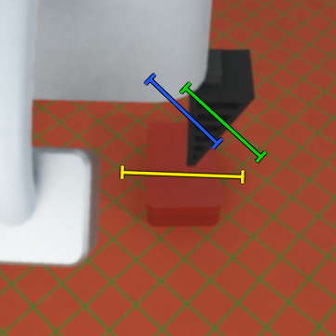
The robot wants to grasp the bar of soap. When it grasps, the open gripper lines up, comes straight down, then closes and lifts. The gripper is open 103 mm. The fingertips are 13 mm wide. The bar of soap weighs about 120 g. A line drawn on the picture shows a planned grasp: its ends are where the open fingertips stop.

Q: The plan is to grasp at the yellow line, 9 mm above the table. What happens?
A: It's held firmly, and lifts cleanly.
